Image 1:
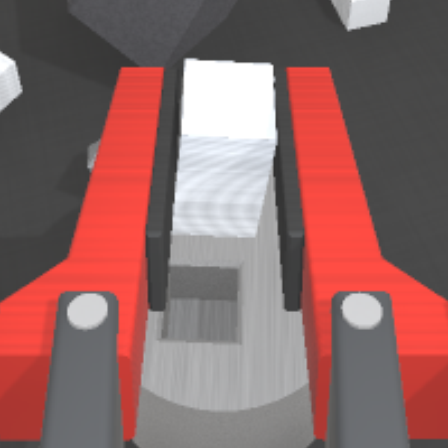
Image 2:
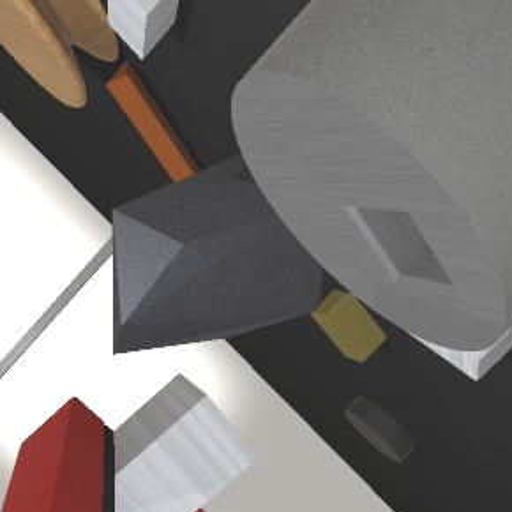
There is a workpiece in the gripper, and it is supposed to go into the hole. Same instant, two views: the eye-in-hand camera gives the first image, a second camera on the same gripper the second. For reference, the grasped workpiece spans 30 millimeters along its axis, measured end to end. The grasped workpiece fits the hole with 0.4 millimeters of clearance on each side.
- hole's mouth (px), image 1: [201, 299]
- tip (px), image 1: [213, 197]
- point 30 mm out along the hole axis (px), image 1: [198, 226]
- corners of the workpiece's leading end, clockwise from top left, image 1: [174, 160], [252, 164], [255, 238], [171, 234]
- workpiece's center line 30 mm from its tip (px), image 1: [229, 97]
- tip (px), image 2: [217, 414]
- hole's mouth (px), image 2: [400, 250]
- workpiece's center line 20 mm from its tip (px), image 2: [131, 489]
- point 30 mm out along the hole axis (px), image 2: [270, 383]
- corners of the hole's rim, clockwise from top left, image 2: [350, 211], [407, 217], [454, 292], [395, 278]
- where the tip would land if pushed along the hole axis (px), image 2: [391, 236]
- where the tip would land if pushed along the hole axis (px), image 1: [215, 299]
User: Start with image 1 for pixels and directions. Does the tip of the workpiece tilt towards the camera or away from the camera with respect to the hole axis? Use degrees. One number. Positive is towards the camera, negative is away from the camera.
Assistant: 0
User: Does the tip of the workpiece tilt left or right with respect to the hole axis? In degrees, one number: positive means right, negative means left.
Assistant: -5
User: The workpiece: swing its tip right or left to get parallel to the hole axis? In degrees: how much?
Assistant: right, 5°
